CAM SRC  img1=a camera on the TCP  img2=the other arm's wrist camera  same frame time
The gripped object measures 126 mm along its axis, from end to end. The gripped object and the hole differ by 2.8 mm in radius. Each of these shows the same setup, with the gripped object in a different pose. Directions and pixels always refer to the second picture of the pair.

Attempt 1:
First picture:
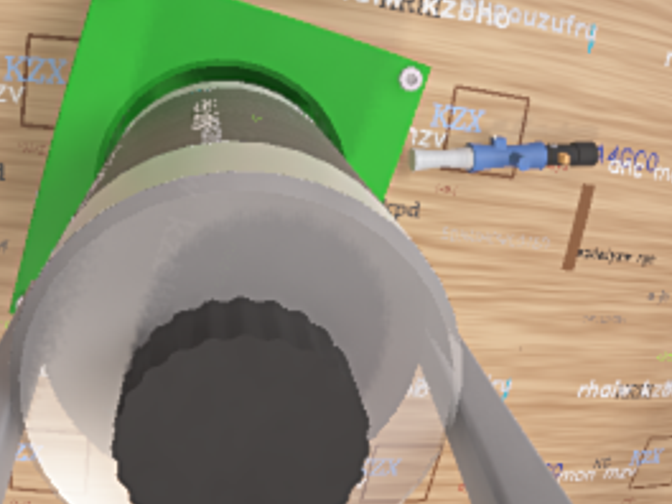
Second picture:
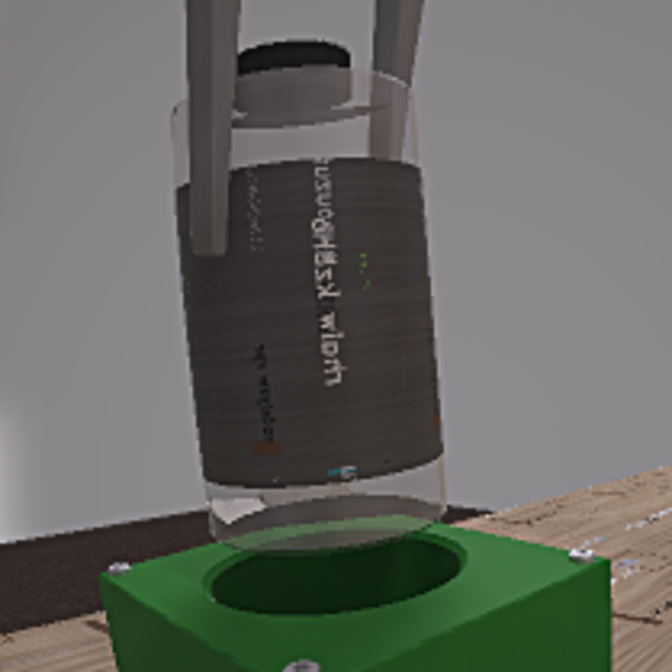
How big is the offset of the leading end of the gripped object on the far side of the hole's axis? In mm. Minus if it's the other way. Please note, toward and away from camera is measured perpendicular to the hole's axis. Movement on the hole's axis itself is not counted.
0.0

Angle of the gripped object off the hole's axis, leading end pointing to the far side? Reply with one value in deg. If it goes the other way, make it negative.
0

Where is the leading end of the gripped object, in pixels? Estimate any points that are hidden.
(329, 521)

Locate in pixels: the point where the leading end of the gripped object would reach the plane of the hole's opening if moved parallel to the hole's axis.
(334, 565)

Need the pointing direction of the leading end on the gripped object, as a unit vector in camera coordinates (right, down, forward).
[0.08, 0.98, 0.21]

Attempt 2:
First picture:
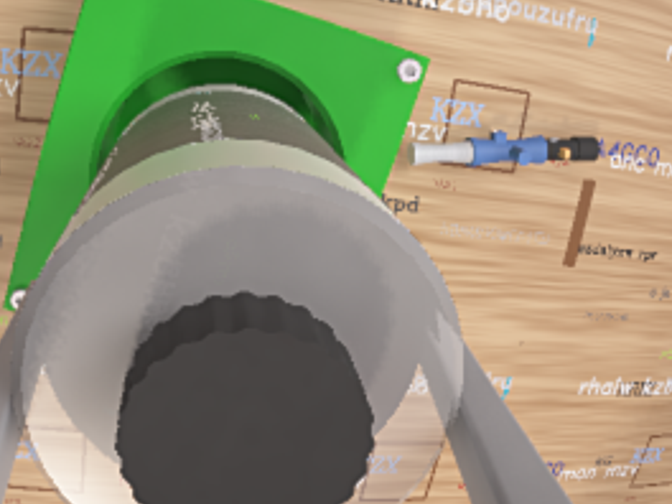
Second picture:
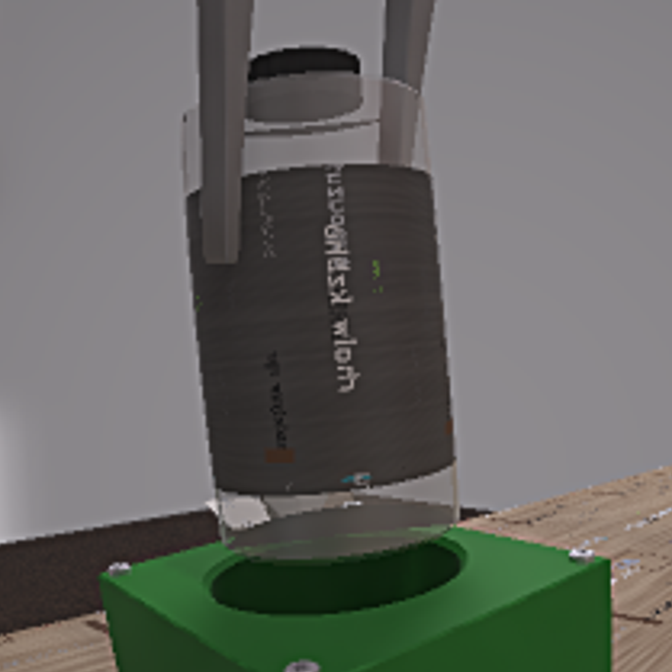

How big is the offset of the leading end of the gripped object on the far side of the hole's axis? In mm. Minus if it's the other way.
-2.2

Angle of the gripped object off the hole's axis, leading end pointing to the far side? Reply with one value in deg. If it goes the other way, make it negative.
-1

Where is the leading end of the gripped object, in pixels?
(341, 530)

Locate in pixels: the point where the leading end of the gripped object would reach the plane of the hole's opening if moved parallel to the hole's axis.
(345, 566)

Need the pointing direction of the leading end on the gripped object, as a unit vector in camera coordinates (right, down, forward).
[0.09, 0.98, 0.19]

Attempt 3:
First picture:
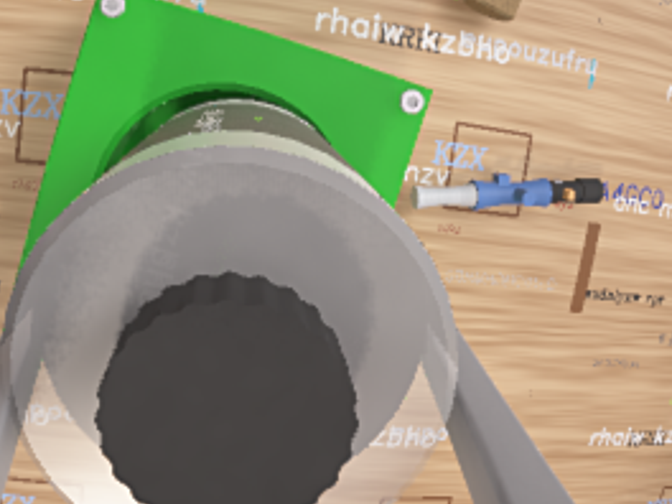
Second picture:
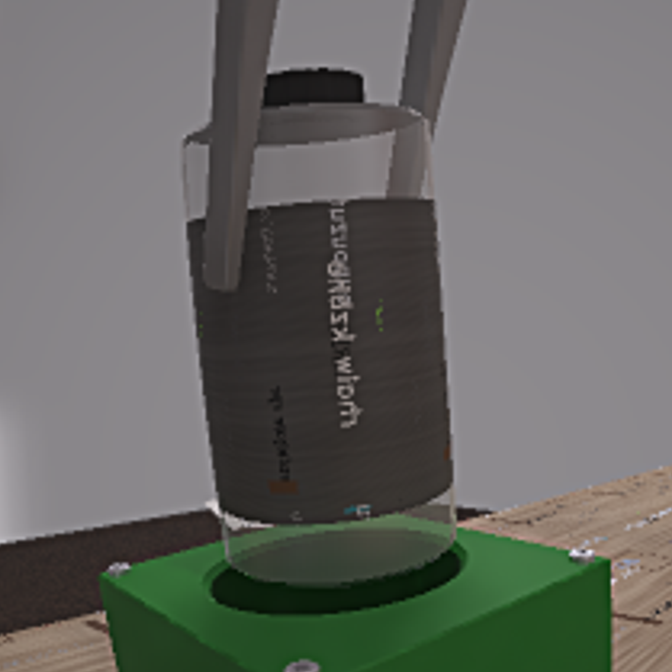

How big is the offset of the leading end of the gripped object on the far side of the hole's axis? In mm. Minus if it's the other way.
3.6

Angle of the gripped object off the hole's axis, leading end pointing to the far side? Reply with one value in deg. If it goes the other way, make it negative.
3

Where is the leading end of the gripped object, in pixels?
(341, 545)

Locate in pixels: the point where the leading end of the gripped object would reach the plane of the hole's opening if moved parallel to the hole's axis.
(343, 560)

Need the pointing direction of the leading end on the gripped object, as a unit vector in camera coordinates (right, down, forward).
[0.07, 0.96, 0.26]

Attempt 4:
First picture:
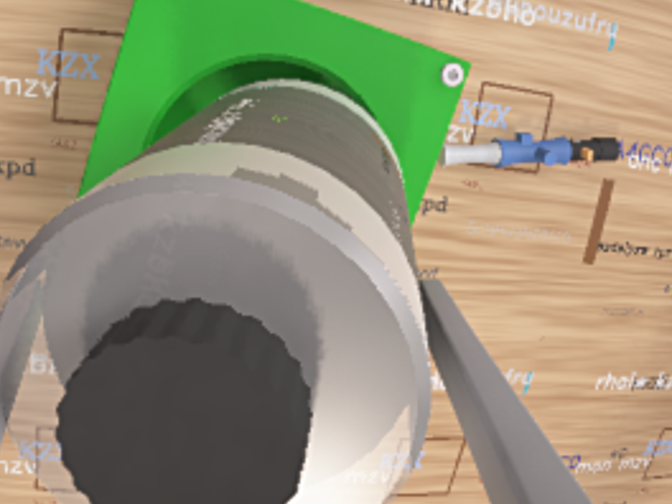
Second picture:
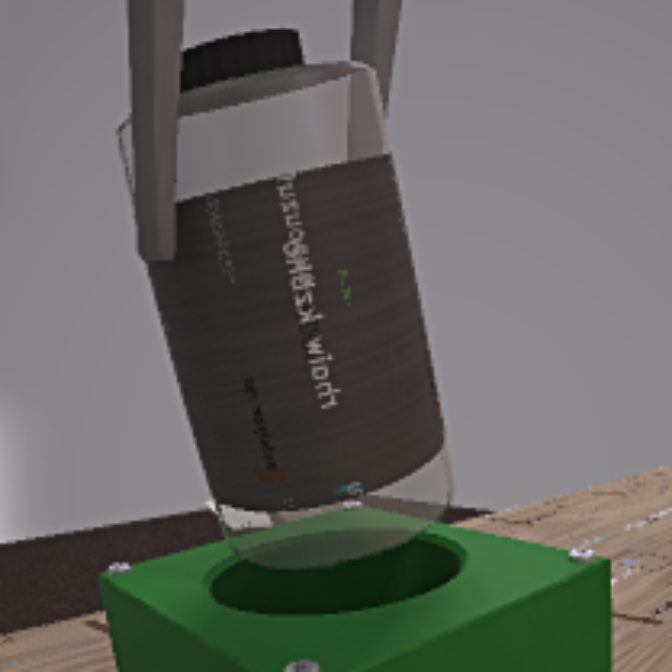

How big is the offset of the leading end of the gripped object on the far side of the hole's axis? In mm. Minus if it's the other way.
2.6

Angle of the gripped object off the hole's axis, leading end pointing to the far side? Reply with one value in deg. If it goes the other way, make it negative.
10

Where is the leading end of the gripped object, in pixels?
(340, 512)

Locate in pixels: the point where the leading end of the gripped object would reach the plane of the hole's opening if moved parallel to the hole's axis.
(345, 561)

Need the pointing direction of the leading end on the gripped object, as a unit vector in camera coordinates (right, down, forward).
[0.18, 0.90, 0.39]

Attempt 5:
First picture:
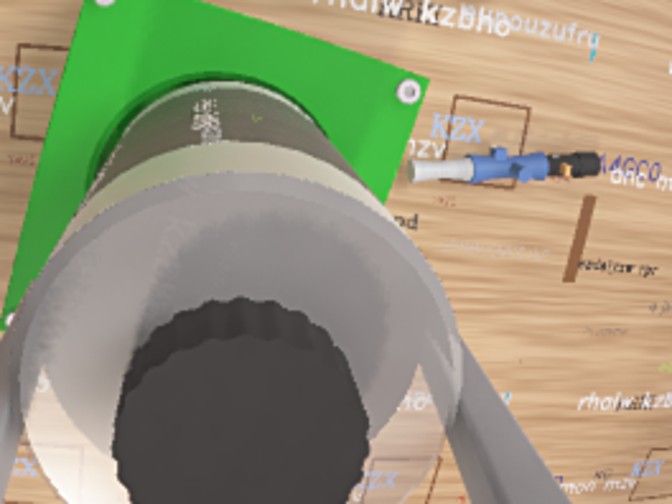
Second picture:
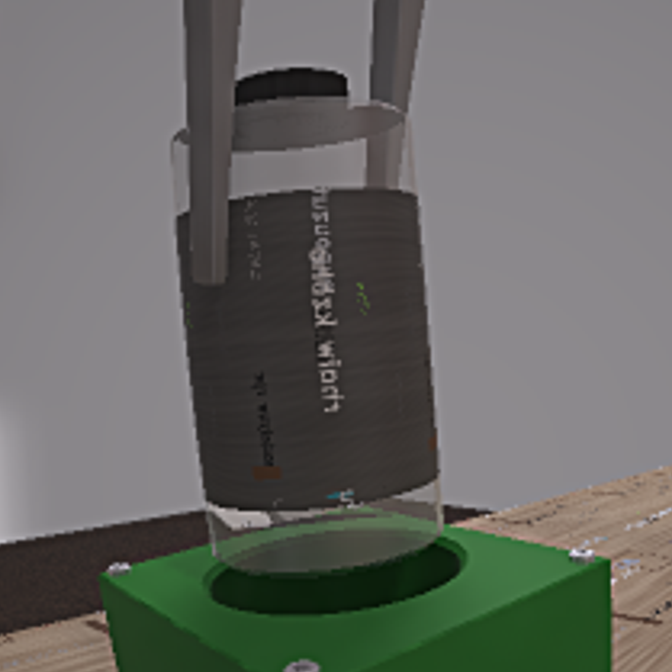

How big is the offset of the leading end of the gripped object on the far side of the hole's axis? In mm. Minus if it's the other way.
3.5

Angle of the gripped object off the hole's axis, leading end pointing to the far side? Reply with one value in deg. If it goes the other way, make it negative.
0

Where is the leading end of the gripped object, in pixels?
(328, 541)

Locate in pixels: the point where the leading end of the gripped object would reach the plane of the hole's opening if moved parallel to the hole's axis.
(330, 562)

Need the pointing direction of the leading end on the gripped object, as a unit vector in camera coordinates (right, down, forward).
[0.08, 0.98, 0.21]

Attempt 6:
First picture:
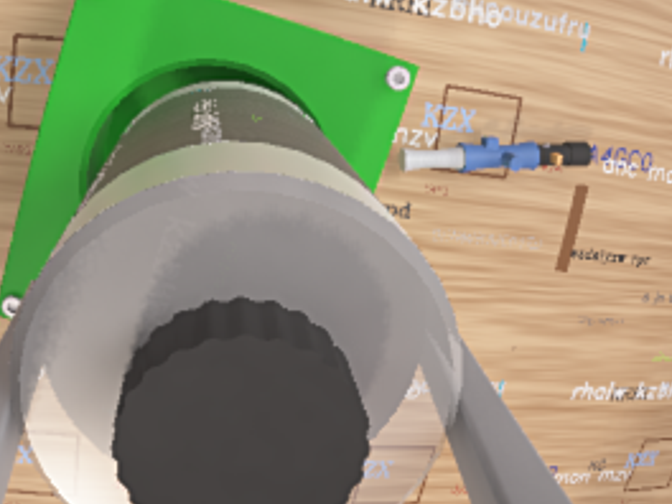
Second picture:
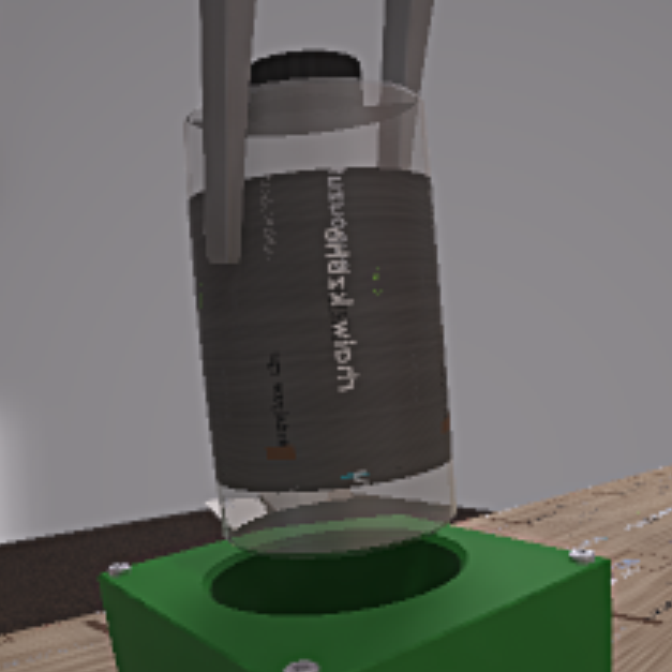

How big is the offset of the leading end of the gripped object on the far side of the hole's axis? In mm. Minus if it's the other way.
3.1

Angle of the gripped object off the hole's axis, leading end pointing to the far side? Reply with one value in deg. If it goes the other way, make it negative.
0

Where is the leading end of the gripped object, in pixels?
(340, 524)

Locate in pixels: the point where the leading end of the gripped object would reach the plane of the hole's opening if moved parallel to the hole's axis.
(344, 561)

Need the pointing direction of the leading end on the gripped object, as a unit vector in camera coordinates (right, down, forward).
[0.08, 0.98, 0.21]
